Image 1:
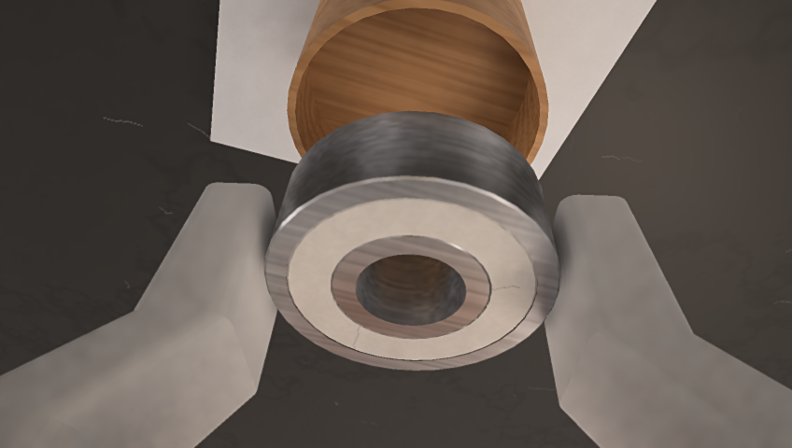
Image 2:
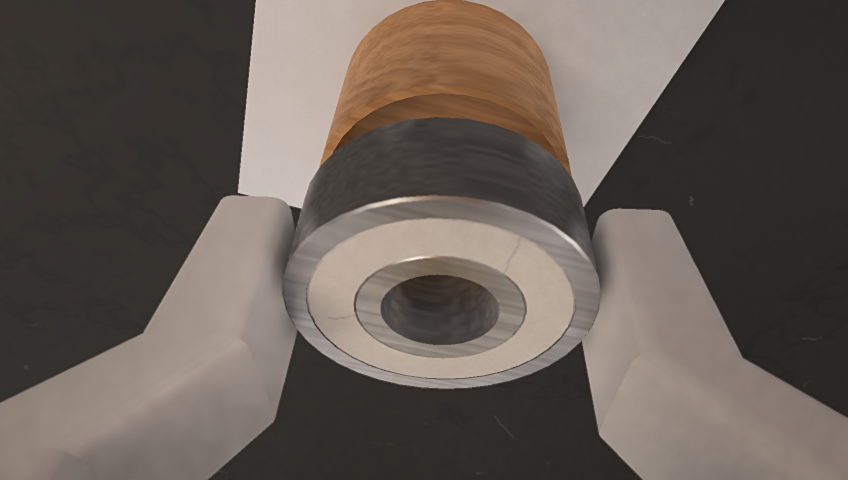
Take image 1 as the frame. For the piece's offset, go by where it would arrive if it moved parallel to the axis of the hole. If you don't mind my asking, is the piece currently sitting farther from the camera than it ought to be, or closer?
farther

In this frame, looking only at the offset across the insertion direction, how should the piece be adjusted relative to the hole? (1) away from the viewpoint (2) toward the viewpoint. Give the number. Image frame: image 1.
2

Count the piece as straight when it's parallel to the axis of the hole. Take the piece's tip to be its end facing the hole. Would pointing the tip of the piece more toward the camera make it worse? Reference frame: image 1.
No

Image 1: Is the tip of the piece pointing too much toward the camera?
No
